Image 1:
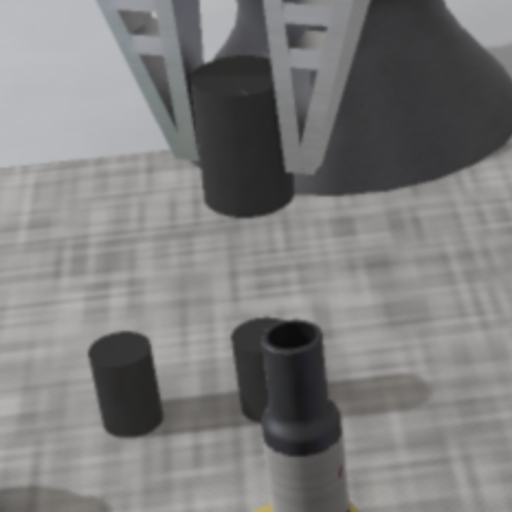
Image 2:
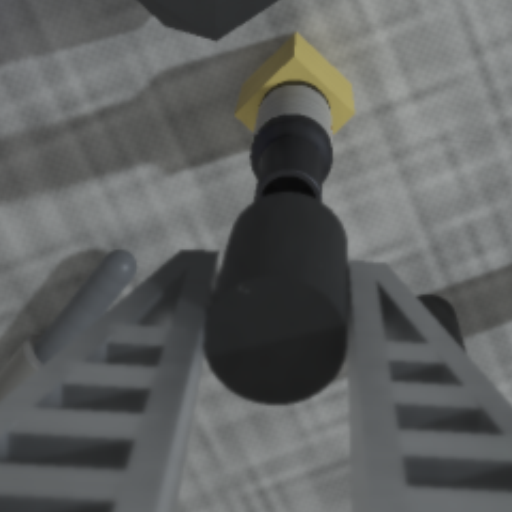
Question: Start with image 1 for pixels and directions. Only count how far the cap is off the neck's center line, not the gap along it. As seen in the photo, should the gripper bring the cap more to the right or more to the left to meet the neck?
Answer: It should bring it more to the right.
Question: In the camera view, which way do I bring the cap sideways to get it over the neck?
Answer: To the right
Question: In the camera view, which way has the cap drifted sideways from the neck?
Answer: To the left
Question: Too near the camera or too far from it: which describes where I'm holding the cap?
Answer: Too near the camera.
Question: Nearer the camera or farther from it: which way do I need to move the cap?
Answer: Farther from it.
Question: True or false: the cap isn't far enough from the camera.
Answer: True
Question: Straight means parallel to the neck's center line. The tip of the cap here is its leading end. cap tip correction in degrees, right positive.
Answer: 2
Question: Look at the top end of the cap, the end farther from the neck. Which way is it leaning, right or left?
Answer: Right
